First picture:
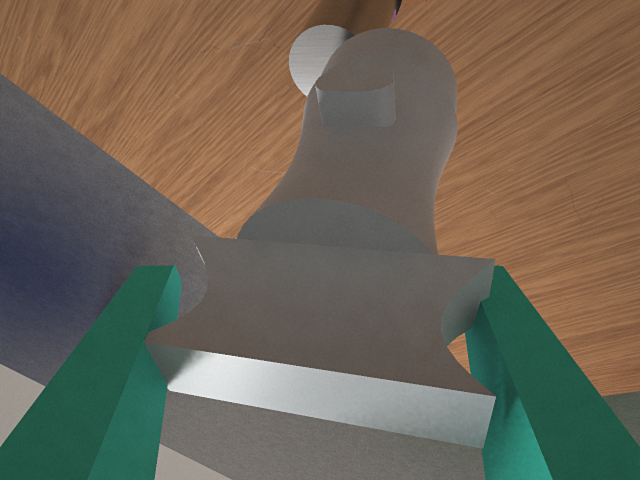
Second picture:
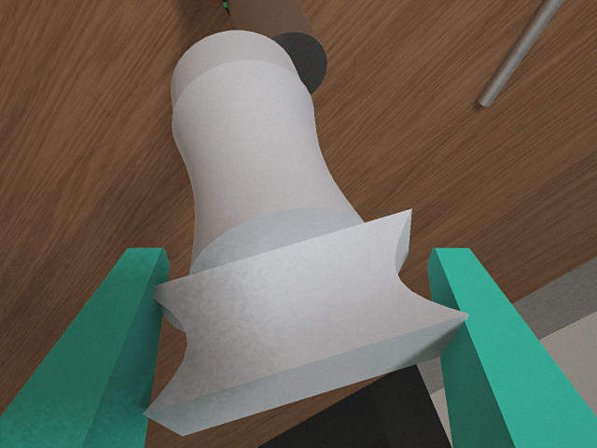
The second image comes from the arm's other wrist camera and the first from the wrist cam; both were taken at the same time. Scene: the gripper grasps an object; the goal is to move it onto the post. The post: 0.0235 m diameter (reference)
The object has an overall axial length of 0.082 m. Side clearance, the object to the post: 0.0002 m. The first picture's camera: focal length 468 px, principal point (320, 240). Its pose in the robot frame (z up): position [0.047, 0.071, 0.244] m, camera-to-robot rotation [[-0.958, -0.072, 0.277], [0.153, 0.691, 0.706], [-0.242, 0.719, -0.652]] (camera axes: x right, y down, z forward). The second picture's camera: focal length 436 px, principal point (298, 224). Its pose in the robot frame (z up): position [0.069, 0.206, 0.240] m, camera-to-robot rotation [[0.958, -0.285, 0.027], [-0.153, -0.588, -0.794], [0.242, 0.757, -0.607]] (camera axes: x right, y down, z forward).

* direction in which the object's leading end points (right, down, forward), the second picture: [-0.24, -0.76, 0.61]
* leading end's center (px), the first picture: (387, 96)
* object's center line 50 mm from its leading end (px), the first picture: (347, 233)
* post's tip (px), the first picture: (329, 68)
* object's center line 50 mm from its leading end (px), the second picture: (273, 228)
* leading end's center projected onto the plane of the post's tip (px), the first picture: (391, 80)
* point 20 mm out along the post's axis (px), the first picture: (311, 107)
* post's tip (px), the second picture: (289, 70)
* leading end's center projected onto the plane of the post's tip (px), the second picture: (231, 74)
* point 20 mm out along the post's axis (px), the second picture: (306, 110)
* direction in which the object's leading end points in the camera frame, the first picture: [0.24, -0.72, 0.65]
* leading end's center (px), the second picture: (236, 91)
